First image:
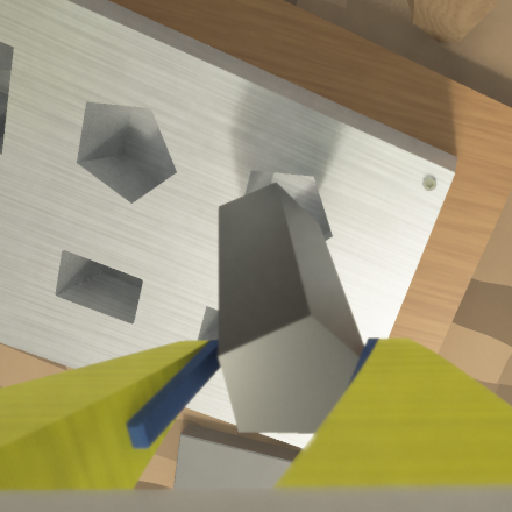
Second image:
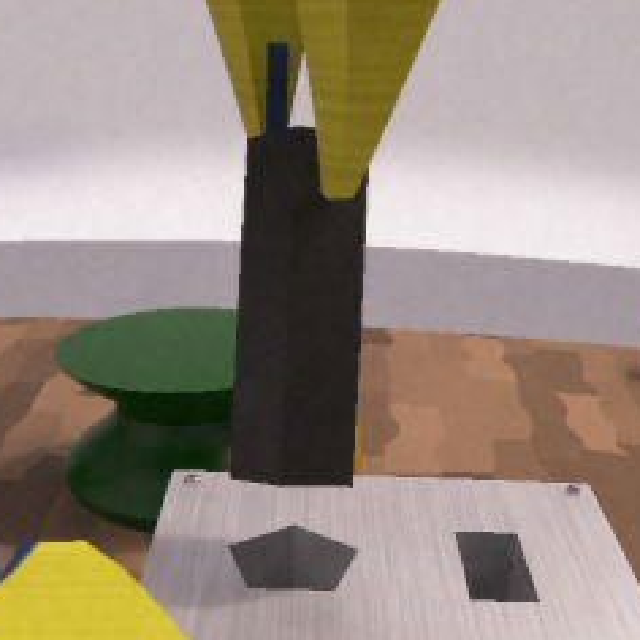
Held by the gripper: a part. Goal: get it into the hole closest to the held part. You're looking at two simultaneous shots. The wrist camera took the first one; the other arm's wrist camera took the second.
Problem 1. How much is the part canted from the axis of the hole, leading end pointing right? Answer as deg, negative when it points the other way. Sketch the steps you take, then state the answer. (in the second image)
Leading end at (294, 481)
50 mm back along its center line: (307, 237)
If it were straight, that would be at (299, 239)
The difference has a component of 7.8 px right
At about 5.18 px/mm, that's 7.8 / 5.18 = 1.5 mm
Its back end leans asin(1.5 / 50) = 2° that way, so its leading end points left
So: -2
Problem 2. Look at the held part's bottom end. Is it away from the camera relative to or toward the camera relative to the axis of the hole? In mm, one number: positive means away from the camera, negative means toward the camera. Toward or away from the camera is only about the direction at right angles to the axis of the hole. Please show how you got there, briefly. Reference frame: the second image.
The second image: leading end at (294, 481), hole at (292, 558)
The first image: leading end at (268, 230), hole at (283, 216)
Let g be the gap along the axis, d the offset away from the second image's camera, and s the offset to the right in the second image
s ≈ 0.0 mm
In the second image it looks 15.8 mm out along the axis: 0.86 g + 0.52 d = 15.8
In the first image it looks 0.9 mm across the axis (down is positive): 0.81 d + 0.59 s = 0.9
Solving: g = 17.7 mm, d = 1.1 mm
So: 1.1
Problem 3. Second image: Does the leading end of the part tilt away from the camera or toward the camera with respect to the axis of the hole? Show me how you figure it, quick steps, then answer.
If it were straight, the part would be seen about 63° from end-on
It's seen about 85° from end-on
Its back end leans 85 - 63 = 22° away from the camera, so its leading end points toward the camera
So: toward
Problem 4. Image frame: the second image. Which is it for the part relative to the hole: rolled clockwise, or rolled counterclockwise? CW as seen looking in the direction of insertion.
counterclockwise
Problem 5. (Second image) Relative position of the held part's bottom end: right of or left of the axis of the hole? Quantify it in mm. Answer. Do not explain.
0.0 mm
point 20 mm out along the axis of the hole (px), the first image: (261, 231)
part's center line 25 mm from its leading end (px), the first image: (275, 271)
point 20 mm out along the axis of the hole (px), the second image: (294, 474)
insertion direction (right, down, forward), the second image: [-0.02, 0.86, 0.51]
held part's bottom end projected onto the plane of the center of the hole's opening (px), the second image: (292, 556)
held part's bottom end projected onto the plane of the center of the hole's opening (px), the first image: (287, 217)
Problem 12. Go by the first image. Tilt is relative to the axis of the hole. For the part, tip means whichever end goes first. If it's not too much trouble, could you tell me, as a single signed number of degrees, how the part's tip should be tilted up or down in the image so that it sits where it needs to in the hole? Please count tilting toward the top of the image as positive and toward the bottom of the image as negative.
-10°
